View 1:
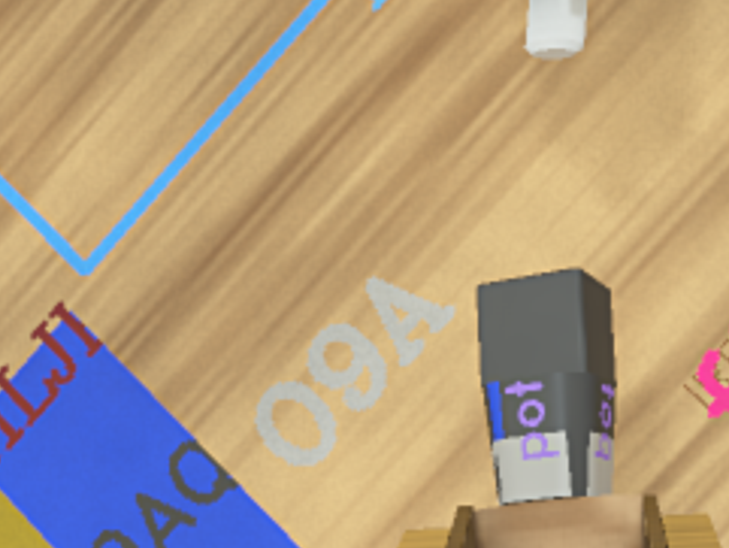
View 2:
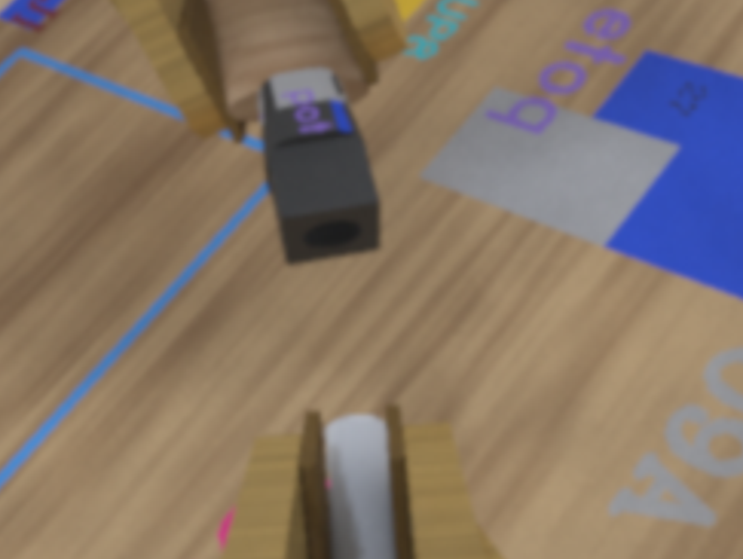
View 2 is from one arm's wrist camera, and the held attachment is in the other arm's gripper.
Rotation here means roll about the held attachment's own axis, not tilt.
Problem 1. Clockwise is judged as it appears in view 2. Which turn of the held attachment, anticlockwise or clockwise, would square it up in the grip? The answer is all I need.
anticlockwise
